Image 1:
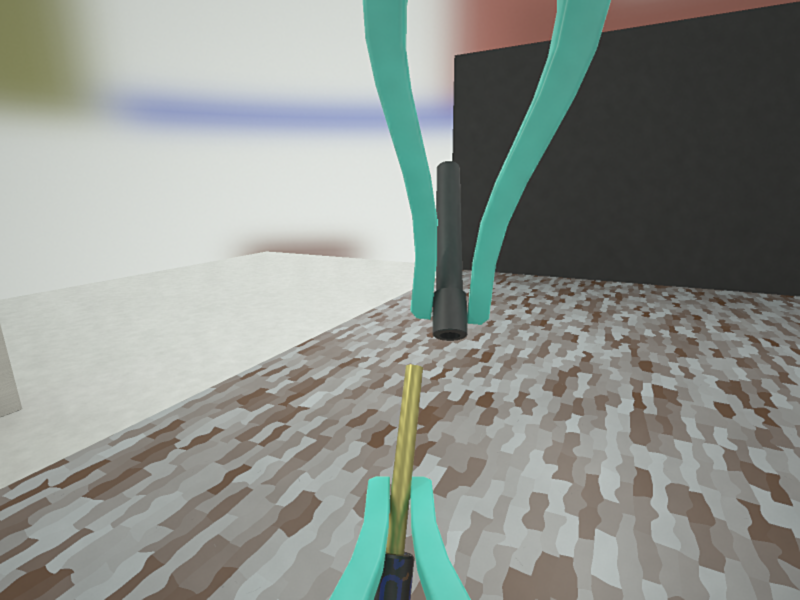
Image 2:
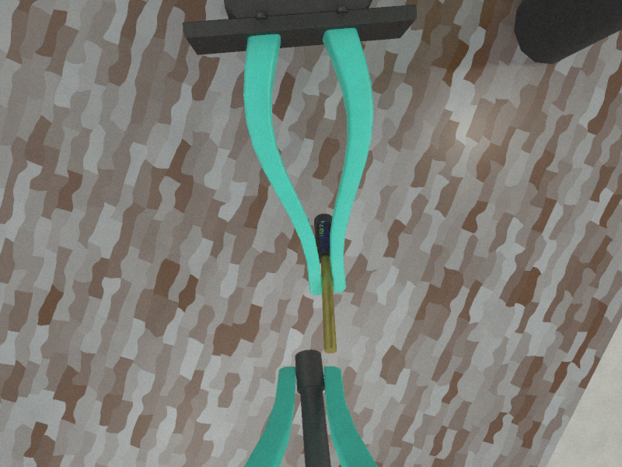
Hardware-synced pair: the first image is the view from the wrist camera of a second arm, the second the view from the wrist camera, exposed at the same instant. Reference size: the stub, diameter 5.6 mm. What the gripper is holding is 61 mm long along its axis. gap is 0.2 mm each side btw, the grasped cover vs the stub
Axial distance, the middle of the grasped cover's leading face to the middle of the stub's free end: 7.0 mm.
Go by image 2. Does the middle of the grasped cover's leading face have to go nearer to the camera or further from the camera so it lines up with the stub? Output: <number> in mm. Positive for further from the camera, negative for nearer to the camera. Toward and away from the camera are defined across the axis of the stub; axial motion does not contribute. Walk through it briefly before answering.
Image 2: leading end at [308, 354], stub at [330, 350]
Image 1: leading end at [449, 335], stub at [414, 367]
Let g be the gap along the axis, d the offset away from image 2's camera, and s the offset to the right in image 2
s ≈ -9.2 mm
In image 2 it looks 1.2 mm out along the axis: 0.92 g + 0.39 d + 0.01 s = 1.2
In image 1 it looks 10.2 mm out along the axis: 0.97 g - 0.25 d = 10.2
Solving: g = 7.1 mm, d = -13.4 mm
=> +13.4
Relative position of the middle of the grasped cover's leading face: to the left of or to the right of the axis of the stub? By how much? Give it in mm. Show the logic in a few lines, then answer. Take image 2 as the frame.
Leading end at [308, 354], stub at [330, 350]
Gap along the axis ≈ 7.0 mm
Pushed straight on, it lands at [308, 337]
Its miss has a component of 22.0 px to the left
Scale that way ≈ 2.39 px/mm
Offset = 22.0 / 2.39 = 9.2 mm
=> 9.2 mm left
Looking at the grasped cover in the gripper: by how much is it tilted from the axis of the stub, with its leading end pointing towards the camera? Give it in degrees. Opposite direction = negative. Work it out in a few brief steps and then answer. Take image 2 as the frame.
Leading end at [308, 354]
30 mm back along its center line: [316, 444]
If it were straight, that would be at [308, 445]
The difference has a component of 0.1 px further from the camera
At about 0.64 px/mm, that's 0.1 / 0.64 = 0.2 mm
Its tail end leans asin(0.2 / 30) = 0° that way
=> 0
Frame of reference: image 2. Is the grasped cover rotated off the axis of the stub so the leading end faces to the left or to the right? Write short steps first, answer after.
Leading end at [308, 354]
30 mm back along its center line: [316, 444]
If it were straight, that would be at [308, 445]
The difference has a component of 7.8 px to the right
At about 3.05 px/mm, that's 7.8 / 3.05 = 2.6 mm
Its tail end leans asin(2.6 / 30) = 5° that way, so its leading end points to the left
=> left
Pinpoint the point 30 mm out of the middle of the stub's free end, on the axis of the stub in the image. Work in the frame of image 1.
[423, 281]
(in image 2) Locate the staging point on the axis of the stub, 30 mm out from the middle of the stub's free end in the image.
[334, 429]
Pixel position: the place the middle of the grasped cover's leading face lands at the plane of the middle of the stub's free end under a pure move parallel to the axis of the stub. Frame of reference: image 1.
[448, 359]
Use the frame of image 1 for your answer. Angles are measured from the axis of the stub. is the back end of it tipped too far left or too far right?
left
